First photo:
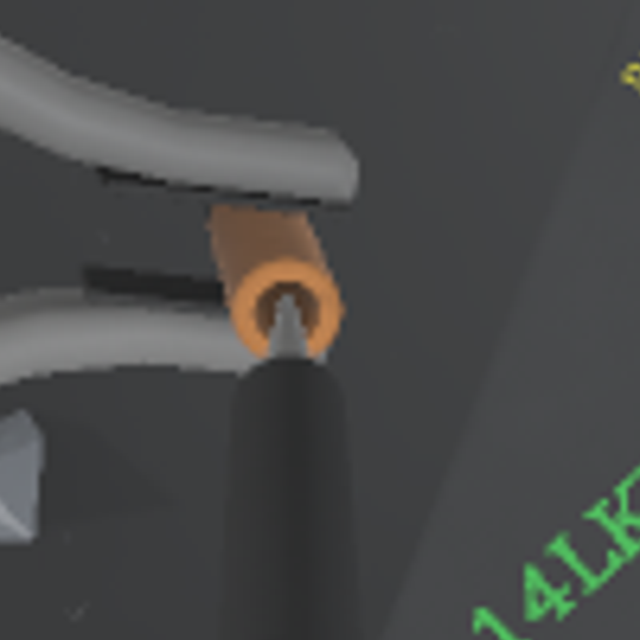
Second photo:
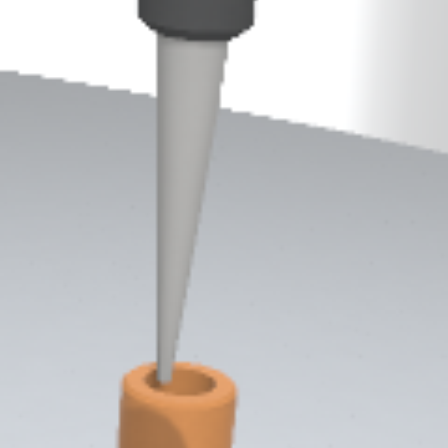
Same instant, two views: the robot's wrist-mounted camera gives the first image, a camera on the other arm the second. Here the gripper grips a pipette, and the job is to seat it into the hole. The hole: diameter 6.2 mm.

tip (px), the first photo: (287, 299)
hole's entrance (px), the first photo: (287, 313)
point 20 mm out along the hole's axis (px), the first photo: (310, 383)
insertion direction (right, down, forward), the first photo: [-0.01, -0.42, 0.91]
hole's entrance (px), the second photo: (180, 381)
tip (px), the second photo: (164, 379)
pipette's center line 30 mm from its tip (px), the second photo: (193, 36)
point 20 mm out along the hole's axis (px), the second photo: (197, 153)
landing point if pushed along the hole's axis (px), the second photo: (164, 381)
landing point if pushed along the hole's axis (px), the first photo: (287, 298)
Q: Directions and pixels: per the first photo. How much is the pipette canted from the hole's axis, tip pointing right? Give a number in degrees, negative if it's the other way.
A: 5
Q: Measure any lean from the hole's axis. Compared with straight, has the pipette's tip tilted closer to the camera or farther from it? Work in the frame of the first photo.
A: Farther from the camera.
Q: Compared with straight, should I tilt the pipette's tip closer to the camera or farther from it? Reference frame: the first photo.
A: Closer to the camera.
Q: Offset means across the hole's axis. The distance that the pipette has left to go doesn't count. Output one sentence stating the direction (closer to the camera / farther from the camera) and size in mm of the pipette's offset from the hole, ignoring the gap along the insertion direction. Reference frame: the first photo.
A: The pipette is 1 mm closer to the camera.
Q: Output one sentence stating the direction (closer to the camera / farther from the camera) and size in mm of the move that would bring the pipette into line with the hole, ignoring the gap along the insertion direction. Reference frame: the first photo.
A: Move it 1 mm farther from the camera.
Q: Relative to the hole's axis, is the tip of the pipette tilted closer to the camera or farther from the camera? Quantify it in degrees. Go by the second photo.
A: farther, 5°
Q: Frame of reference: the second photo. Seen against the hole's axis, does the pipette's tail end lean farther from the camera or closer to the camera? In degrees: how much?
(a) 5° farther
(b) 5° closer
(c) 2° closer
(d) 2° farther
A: b
